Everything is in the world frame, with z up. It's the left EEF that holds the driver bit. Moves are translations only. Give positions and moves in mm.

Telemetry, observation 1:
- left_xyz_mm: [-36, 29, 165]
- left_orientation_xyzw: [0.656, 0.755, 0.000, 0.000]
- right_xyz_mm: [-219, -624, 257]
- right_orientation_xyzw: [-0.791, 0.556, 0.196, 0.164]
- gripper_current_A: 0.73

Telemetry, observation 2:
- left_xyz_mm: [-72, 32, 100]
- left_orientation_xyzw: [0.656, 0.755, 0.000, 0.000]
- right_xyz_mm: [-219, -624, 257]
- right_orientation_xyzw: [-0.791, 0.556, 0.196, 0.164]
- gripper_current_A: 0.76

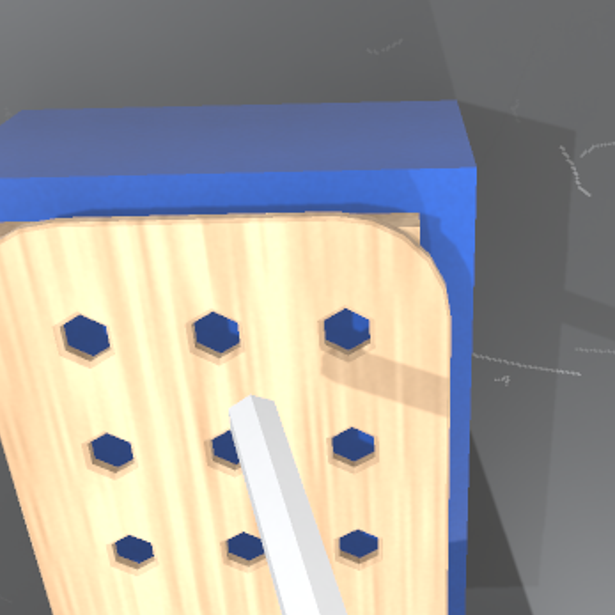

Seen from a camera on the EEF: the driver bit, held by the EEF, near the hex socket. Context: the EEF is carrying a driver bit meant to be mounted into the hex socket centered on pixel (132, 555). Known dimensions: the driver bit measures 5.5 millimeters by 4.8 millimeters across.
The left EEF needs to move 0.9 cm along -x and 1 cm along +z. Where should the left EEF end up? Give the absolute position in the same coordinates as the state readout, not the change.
[-81, 32, 110]
